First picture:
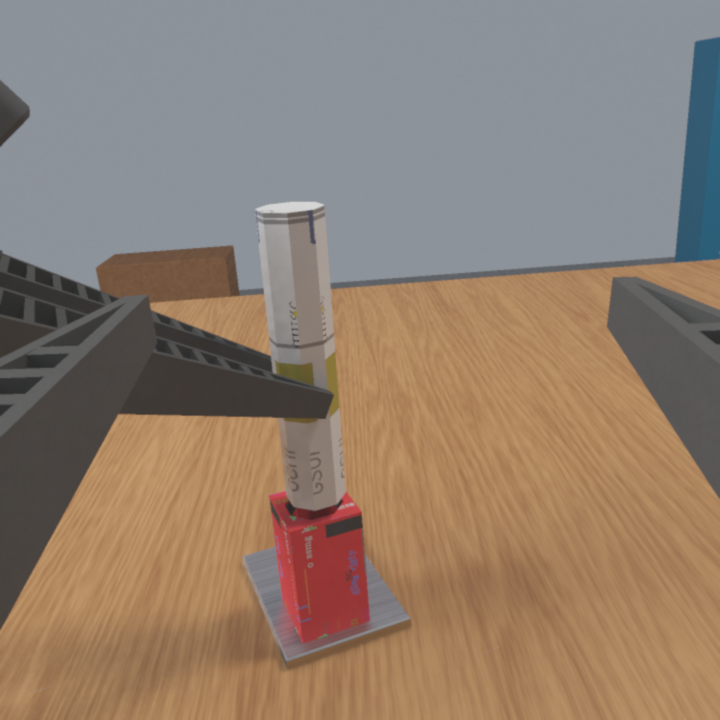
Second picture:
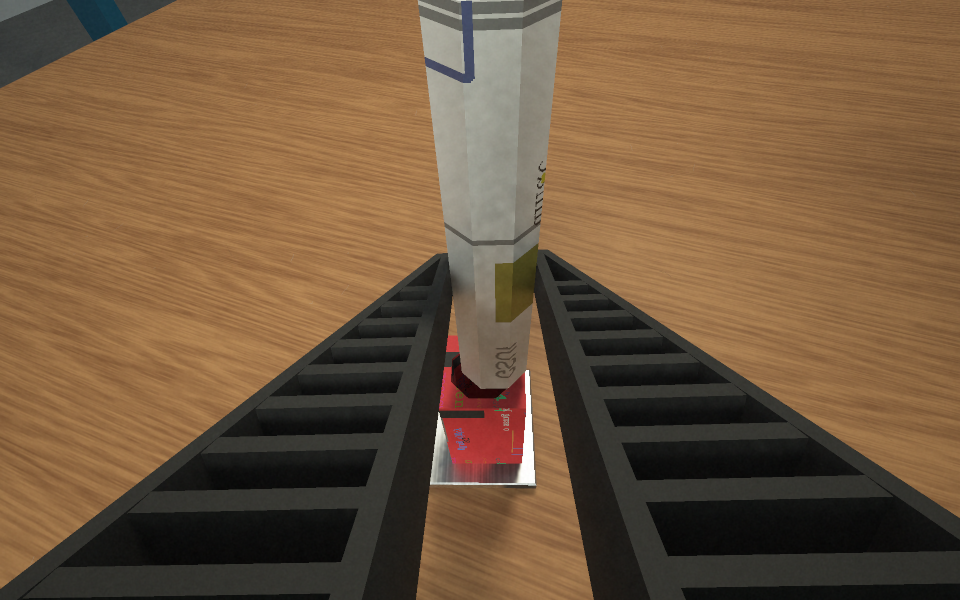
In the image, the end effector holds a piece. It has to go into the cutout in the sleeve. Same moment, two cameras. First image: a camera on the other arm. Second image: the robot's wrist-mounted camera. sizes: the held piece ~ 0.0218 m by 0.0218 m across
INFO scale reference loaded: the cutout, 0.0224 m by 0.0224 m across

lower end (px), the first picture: [316, 494]
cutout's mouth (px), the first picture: [314, 503]
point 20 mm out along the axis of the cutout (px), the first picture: [309, 459]
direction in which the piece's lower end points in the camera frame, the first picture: [0.06, 0.93, 0.36]
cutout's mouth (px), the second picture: [482, 369]
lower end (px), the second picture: [493, 360]
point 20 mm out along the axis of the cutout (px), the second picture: [480, 338]
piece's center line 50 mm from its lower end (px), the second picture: [492, 259]
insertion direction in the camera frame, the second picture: [0.05, 0.62, 0.78]
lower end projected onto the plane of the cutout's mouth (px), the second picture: [494, 369]
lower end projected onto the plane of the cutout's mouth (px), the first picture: [317, 507]
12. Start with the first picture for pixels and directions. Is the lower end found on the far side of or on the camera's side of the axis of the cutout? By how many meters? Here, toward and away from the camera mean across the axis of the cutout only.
camera's side, 0.004 m
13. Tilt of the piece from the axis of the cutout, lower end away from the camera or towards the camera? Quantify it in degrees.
away, 1°
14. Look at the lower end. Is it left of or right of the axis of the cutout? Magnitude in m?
right, 0.001 m
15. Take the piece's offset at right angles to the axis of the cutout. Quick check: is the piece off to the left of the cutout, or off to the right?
It's off to the right.
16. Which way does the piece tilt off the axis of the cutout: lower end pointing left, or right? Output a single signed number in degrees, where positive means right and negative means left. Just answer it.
0
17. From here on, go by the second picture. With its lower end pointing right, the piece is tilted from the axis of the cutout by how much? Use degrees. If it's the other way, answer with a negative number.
-1
